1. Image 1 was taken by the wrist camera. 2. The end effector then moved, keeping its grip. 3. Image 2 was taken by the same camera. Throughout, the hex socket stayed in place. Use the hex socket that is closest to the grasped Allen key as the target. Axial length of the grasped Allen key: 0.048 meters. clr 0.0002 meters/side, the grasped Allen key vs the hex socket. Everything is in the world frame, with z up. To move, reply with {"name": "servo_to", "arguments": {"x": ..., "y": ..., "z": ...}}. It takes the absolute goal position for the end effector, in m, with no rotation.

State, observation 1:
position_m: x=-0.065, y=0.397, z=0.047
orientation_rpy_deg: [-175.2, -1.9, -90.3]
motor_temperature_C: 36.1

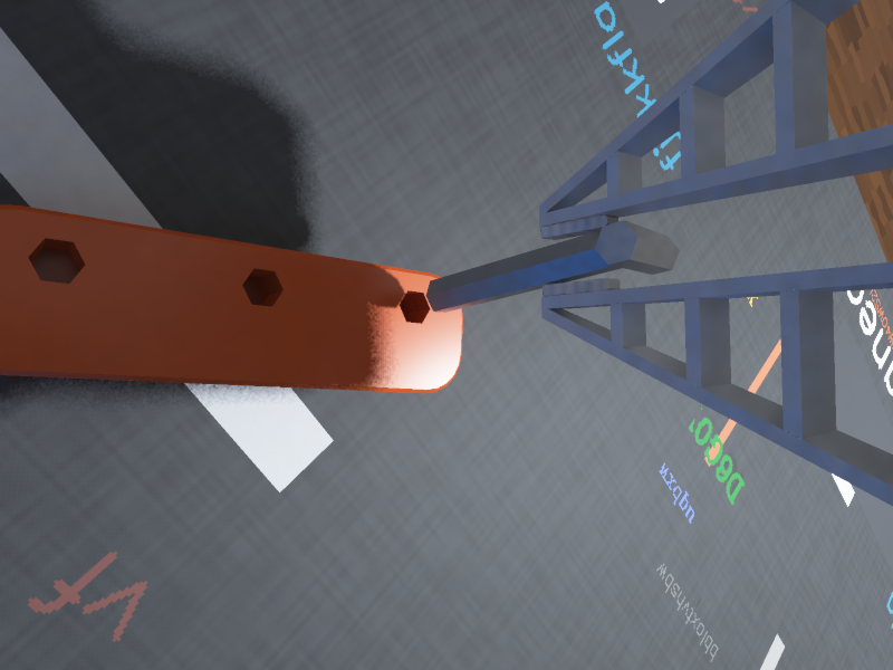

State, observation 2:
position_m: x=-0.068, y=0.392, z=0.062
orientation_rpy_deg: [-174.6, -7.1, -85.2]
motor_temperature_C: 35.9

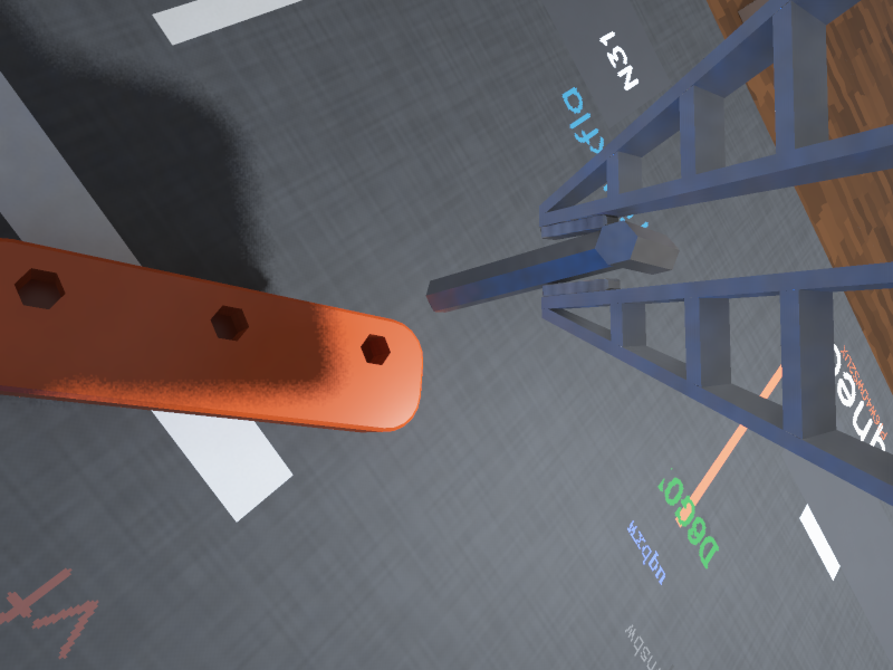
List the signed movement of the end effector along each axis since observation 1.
x=-0.003, y=-0.005, z=0.015

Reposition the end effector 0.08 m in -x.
{"name": "servo_to", "arguments": {"x": -0.148, "y": 0.392, "z": 0.062}}
